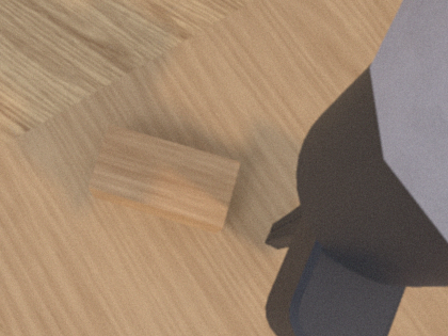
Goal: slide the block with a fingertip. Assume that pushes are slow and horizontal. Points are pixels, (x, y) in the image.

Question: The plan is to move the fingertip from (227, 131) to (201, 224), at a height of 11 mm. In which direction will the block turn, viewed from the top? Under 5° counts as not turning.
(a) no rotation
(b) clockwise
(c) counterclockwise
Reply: b
